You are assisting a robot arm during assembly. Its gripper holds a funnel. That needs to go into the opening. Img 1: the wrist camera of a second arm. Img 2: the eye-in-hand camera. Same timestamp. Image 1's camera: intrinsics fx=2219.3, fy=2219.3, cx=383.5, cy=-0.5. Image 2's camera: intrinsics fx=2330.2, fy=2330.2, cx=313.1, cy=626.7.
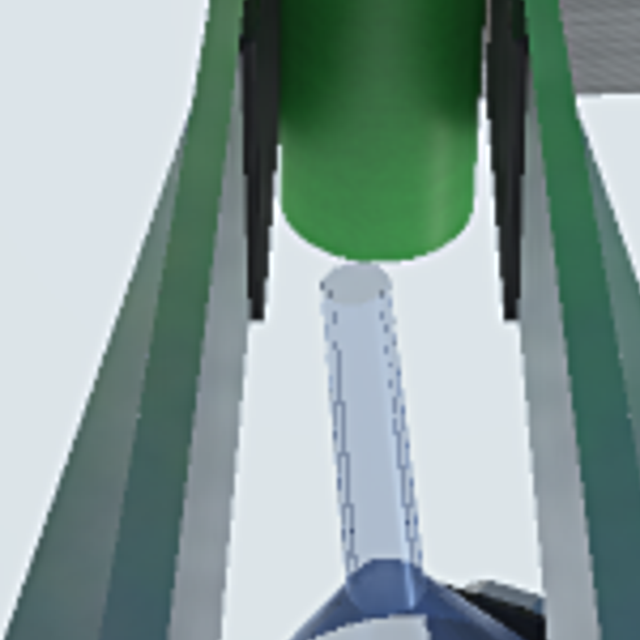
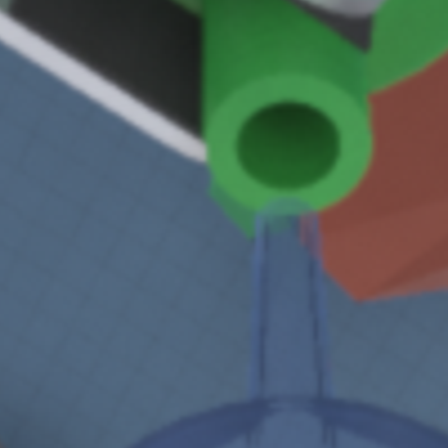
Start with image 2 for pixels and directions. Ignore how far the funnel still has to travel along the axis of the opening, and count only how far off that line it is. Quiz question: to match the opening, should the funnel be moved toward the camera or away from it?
Toward it
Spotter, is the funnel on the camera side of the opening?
No
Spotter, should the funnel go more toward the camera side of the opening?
Yes
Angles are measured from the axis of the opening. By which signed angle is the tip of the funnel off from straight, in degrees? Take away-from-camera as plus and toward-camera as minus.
+7.4°
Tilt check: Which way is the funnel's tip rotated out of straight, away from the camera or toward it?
The tip is rotated 7.4° away from the camera.
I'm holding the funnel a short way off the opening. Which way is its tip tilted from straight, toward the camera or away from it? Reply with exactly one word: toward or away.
away
